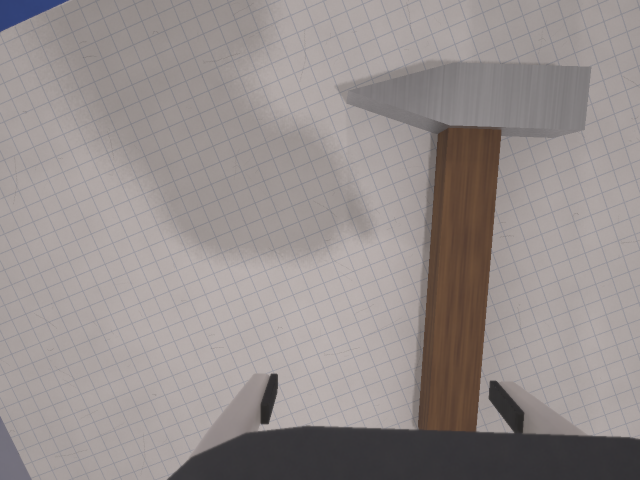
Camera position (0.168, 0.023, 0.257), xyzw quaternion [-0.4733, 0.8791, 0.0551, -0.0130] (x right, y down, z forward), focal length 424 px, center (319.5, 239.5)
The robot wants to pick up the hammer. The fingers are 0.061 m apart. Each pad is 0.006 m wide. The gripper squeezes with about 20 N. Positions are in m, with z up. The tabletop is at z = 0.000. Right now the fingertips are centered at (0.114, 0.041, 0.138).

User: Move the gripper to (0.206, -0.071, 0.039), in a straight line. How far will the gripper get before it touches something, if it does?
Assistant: All the way
